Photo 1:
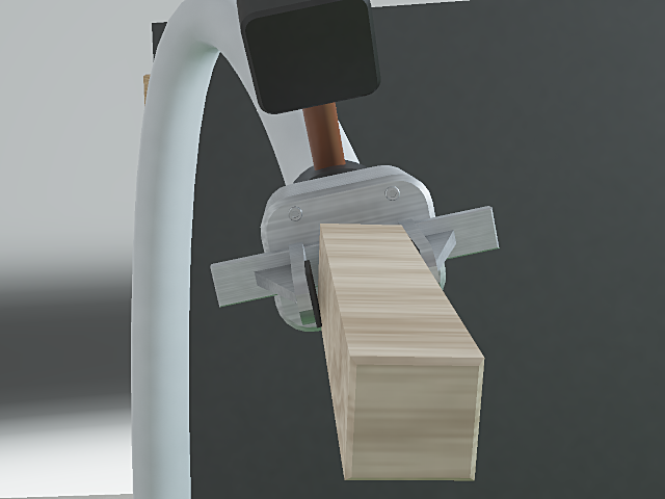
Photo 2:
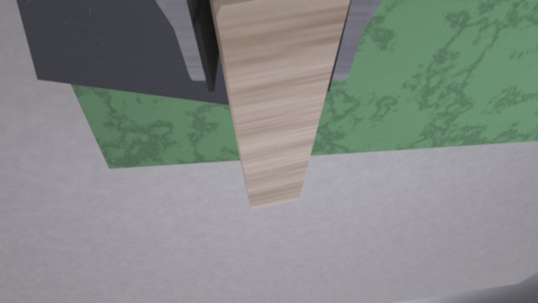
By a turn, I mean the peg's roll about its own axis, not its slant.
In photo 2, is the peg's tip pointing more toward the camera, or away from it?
Away
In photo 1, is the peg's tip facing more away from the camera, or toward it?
Toward
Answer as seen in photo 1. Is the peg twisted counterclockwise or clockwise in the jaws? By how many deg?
Clockwise, 14°
